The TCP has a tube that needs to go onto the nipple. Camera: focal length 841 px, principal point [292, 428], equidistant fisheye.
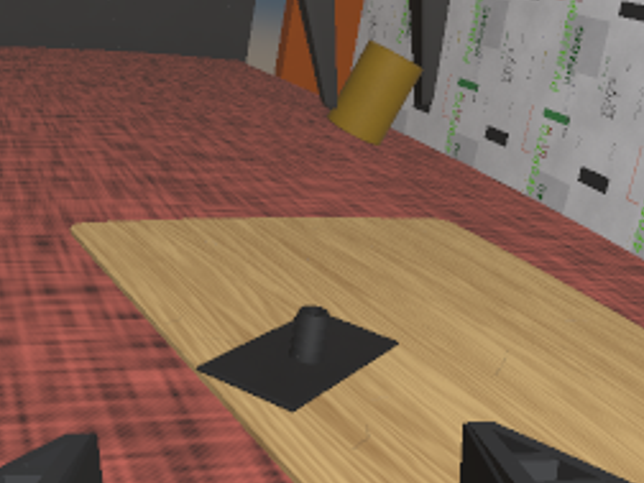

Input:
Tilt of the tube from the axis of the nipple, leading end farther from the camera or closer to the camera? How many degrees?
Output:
0 degrees
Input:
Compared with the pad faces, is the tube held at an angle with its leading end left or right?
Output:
left
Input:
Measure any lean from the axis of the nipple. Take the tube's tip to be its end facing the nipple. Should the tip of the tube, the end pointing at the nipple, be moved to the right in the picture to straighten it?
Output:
Yes
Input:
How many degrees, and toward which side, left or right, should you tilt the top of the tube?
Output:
18 degrees, left
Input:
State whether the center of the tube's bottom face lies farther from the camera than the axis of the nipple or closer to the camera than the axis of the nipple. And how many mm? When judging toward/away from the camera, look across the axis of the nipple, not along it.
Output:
Can't tell exactly from this view: probably between 12.0 mm closer and 2.0 mm closer. A closer look or another angle would help.
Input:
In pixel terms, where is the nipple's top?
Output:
[314, 310]
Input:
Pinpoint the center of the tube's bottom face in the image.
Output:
[353, 130]
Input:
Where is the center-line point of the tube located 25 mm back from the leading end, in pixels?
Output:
[392, 60]
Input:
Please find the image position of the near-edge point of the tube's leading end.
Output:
[352, 135]
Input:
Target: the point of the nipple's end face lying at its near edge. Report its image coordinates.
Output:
[313, 316]
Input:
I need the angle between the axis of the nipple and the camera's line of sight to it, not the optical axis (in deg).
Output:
69 degrees
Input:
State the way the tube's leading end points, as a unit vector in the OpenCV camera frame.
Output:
[-0.45, 0.75, 0.47]
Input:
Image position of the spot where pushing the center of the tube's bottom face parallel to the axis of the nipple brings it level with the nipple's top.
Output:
[318, 316]
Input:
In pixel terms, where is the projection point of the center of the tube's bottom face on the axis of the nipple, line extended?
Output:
[348, 127]
